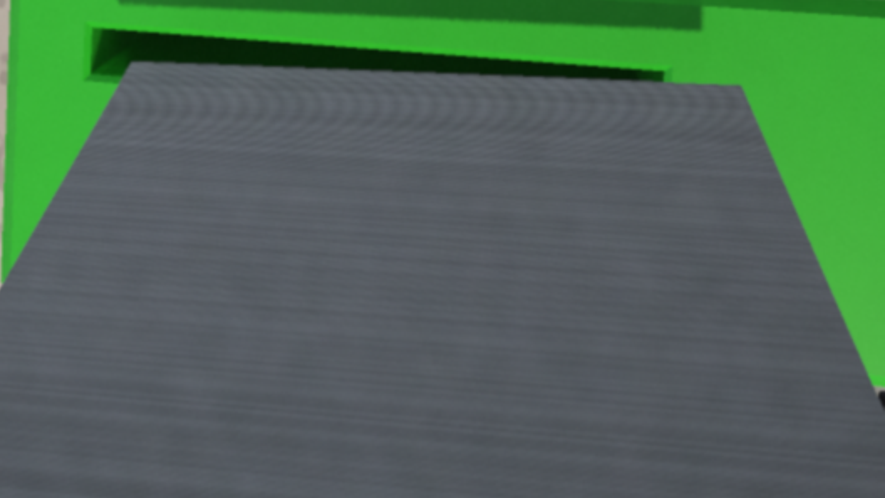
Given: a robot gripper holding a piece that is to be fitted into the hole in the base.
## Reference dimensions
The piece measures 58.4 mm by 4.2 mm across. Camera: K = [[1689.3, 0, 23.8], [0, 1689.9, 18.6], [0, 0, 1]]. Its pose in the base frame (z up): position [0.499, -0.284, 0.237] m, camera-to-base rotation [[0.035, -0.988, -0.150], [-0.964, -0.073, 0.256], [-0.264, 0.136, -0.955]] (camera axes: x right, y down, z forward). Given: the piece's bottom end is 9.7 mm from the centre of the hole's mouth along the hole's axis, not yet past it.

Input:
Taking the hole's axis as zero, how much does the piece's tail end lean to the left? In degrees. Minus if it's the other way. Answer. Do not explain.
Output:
-1
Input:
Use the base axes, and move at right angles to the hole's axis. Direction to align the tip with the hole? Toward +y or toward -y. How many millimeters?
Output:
+y, 6.4 mm
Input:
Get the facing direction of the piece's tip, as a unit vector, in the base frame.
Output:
[0.16, 0.02, -0.99]
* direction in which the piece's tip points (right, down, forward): [0.25, -0.30, 0.92]
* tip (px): [422, 92]
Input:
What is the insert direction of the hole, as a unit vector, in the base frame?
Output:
[0.00, 0.00, -1.00]
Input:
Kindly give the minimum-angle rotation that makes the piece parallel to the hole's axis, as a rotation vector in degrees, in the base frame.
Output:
[-1, 9, 0]
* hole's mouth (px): [364, 73]
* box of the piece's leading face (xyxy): [132, 61, 741, 126]
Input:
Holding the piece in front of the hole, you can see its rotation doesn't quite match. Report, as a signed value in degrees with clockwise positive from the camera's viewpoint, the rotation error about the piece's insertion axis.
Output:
-2 degrees
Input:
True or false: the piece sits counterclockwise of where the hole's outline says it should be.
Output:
True.
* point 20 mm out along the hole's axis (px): [348, 109]
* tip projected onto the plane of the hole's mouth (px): [426, 75]
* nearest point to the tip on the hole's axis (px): [357, 89]
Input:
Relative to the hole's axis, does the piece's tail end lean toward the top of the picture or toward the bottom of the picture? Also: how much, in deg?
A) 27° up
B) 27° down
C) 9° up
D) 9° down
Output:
D
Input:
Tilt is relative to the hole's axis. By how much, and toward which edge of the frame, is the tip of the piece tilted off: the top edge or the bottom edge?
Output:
9° toward the top edge
